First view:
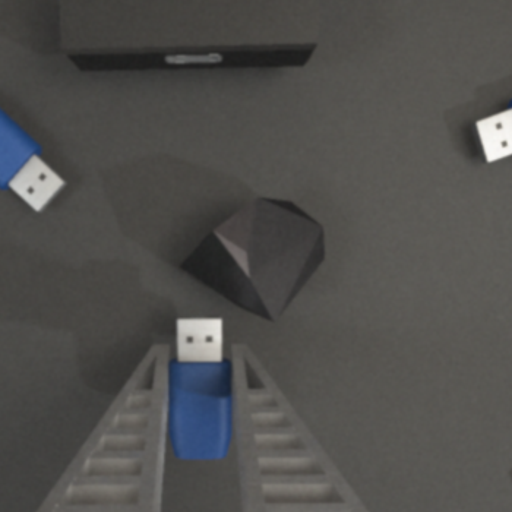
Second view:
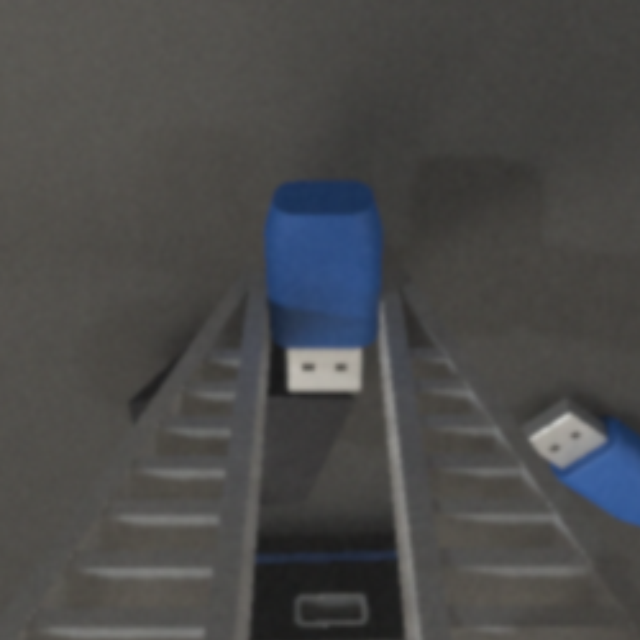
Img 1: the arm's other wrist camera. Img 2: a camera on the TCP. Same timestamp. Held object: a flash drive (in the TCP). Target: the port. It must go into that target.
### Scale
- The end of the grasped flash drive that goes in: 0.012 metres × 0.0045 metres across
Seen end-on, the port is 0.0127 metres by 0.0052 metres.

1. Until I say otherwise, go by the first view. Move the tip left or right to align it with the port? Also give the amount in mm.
Left, 0.9 mm
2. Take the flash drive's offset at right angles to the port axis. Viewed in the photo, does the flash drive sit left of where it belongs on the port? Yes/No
No
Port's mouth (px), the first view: (193, 58)
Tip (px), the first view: (199, 317)
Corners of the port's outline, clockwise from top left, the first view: (168, 56), (218, 55), (217, 60), (169, 61)
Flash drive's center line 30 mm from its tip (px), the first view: (200, 423)
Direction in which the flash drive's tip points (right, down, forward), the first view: [-0.01, -0.99, -0.13]
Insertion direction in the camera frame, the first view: [-0.01, -0.99, -0.13]
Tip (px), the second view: (324, 380)
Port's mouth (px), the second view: (331, 609)
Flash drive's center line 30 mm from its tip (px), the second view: (323, 243)
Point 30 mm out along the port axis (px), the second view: (330, 519)
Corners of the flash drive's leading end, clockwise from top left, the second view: (289, 371), (360, 370), (361, 390), (288, 391)
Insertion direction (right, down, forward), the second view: [0.02, 0.78, 0.63]
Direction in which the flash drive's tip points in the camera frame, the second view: [0.02, 0.78, 0.63]
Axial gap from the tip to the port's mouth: 67.9 mm
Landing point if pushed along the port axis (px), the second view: (327, 609)
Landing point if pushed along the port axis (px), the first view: (196, 58)
